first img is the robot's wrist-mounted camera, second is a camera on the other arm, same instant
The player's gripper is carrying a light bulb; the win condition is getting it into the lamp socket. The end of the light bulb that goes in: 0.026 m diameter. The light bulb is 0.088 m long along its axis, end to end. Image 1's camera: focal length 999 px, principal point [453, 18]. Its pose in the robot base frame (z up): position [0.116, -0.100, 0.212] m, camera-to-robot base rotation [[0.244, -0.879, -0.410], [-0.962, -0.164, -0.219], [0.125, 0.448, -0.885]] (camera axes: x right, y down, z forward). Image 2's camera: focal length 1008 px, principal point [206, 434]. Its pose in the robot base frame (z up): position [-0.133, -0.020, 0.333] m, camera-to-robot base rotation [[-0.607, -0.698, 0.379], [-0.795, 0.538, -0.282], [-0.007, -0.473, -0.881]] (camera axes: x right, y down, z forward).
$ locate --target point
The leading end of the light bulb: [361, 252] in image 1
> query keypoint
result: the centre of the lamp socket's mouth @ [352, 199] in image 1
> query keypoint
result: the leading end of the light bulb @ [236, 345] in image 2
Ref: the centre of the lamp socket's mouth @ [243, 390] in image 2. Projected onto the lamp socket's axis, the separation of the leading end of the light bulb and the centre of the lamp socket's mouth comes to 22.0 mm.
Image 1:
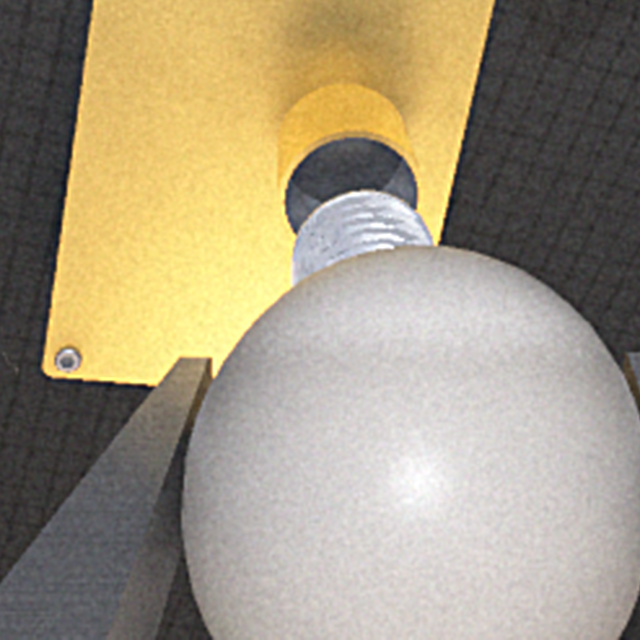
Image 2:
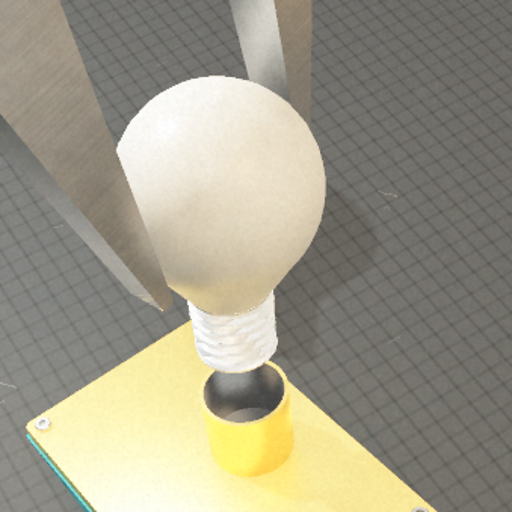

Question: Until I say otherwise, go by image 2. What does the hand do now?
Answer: It's lined up and straight, so guide it straight in.
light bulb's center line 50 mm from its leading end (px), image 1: [406, 431]
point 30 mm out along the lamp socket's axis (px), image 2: [233, 327]
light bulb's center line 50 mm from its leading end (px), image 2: [221, 218]
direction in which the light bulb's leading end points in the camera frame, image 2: [0.11, 0.63, 0.77]
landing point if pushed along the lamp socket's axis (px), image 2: [243, 390]
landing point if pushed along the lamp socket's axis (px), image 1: [352, 199]
